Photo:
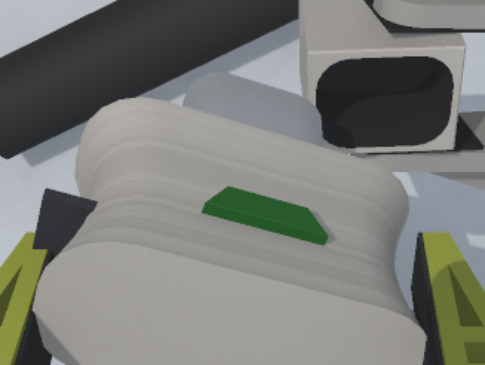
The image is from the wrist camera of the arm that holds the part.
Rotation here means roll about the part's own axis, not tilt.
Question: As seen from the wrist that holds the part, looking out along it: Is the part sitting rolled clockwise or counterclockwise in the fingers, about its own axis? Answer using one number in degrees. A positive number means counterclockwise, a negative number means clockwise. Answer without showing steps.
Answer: -19

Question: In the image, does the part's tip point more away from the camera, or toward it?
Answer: Away

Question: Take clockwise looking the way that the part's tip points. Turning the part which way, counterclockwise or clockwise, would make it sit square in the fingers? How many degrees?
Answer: Counterclockwise, 19°

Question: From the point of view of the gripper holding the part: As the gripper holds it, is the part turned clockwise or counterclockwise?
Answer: Clockwise

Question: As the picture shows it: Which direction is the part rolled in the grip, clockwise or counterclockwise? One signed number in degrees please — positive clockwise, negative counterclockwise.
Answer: +19
